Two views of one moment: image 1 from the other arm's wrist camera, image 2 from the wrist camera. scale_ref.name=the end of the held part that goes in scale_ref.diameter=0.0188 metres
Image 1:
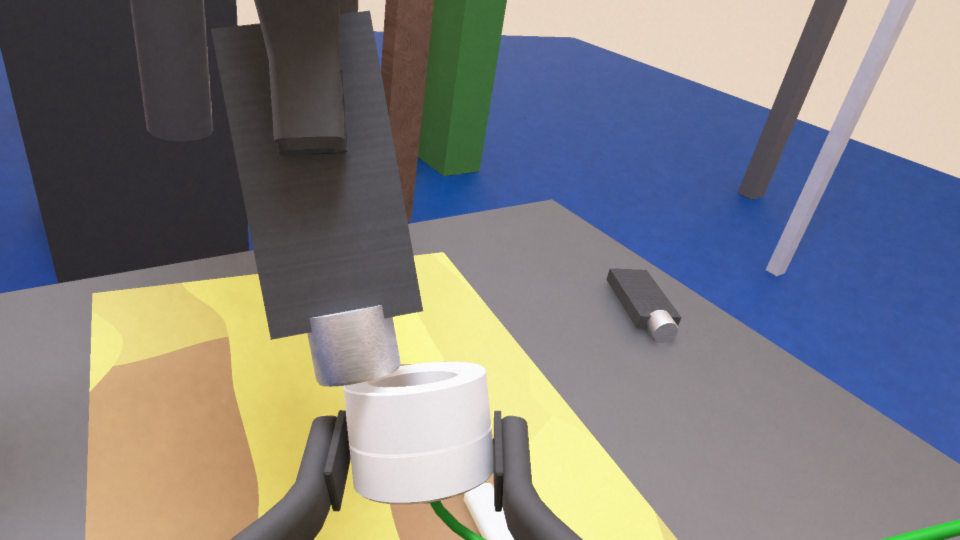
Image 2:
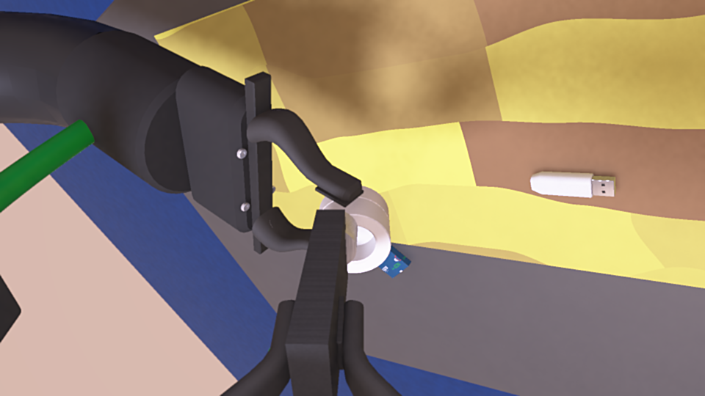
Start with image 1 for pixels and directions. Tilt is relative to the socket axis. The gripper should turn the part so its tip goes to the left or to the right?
So the tip goes to the left.
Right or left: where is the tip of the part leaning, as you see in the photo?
right
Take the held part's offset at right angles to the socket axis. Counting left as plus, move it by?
-12.5 mm
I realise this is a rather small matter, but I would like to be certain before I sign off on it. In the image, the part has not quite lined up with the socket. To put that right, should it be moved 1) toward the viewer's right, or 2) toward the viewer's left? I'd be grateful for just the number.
1
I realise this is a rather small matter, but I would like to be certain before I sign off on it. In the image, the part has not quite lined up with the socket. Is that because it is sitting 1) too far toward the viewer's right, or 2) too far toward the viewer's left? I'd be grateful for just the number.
2
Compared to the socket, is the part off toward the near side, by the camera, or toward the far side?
Toward the near side, 6.3 mm.
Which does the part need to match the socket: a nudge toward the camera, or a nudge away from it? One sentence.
It needs a nudge away from the camera.
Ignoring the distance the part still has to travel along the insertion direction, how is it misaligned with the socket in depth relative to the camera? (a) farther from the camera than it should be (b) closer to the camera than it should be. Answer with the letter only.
b
